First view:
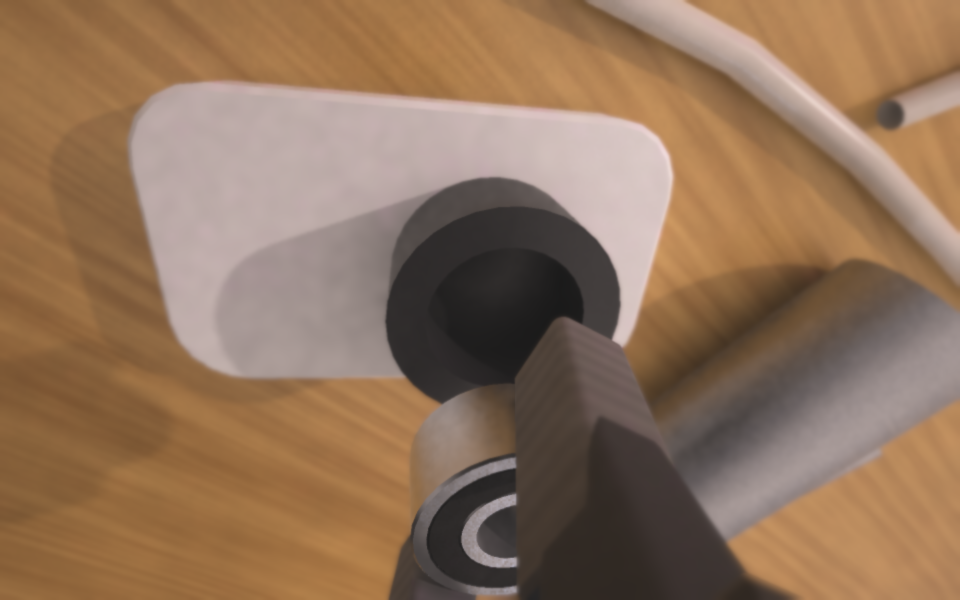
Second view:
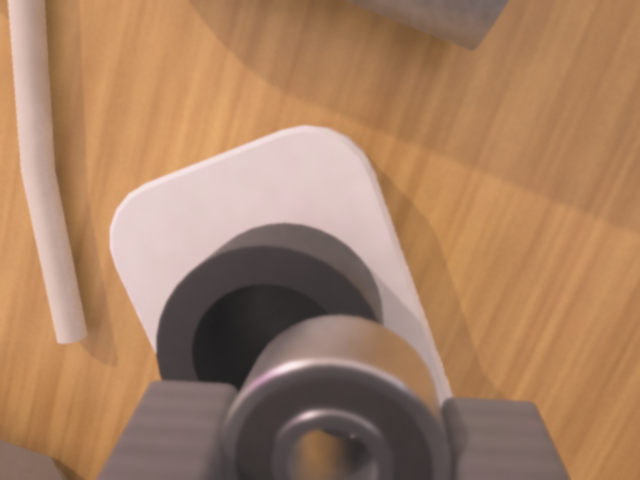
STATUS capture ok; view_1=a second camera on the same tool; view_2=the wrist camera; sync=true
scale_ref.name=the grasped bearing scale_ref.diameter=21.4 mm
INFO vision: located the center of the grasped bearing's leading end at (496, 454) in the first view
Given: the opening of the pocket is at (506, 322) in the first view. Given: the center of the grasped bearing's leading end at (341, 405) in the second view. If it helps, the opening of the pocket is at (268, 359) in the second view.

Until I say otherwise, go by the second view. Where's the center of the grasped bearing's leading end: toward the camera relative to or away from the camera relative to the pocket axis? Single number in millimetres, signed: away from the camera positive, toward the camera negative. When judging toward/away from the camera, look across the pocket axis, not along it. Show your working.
The second view: leading end at (341, 405), pocket at (268, 359)
The first view: leading end at (496, 454), pocket at (506, 322)
Let g be the gap along the axis, d the offset away from the second view's camera, and s the offset to the right in the second view
s ≈ 10.3 mm
In the second view it looks 1.4 mm out along the axis: 0.48 g + 0.87 d - 0.13 s = 1.4
In the first view it looks 14.8 mm out along the axis: 0.53 g - 0.72 d + 0.44 s = 14.8
Solving: g = 13.5 mm, d = -4.3 mm
So: -4.3

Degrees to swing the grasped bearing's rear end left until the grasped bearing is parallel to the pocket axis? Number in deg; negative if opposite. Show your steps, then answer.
Leading end at (341, 405)
10 mm back along its center line: (332, 463)
If it were straight, that would be at (335, 464)
The difference has a component of 2.9 px left
At about 10.88 px/mm, that's 2.9 / 10.88 = 0.3 mm
Its rear end leans asin(0.3 / 10) = 2° that way, so its leading end points right
So: -2

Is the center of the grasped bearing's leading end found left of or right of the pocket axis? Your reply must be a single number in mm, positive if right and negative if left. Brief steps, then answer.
Leading end at (341, 405), pocket at (268, 359)
Gap along the axis ≈ 13.5 mm
Pushed straight in, it lands at (346, 352)
Its miss has a component of 73.7 px right
Scale that way ≈ 7.15 px/mm
Offset = 73.7 / 7.15 = 10.3 mm
So: 10.3

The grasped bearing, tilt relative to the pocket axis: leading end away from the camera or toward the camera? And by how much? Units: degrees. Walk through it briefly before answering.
Leading end at (341, 405)
10 mm back along its center line: (332, 463)
If it were straight, that would be at (335, 464)
The difference has a component of 0.0 px away from the camera
At about 9.4 px/mm, that's 0.0 / 9.4 = 0.0 mm
Its rear end leans asin(0.0 / 10) = 0° that way
So: 0°

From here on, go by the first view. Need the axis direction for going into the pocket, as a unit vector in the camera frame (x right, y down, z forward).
[-0.13, -0.46, 0.88]

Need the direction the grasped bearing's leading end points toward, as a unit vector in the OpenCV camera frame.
[-0.15, -0.44, 0.89]

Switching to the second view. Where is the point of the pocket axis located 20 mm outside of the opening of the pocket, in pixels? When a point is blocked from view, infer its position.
(229, 448)

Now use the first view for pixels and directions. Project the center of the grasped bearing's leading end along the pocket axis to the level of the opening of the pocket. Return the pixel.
(481, 385)

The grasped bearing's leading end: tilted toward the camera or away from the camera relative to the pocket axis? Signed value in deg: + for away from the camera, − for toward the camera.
1

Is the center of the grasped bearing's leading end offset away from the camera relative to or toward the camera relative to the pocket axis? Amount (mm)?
9.5 mm away

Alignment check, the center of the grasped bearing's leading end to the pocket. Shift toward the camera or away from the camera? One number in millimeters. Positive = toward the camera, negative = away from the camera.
9.5
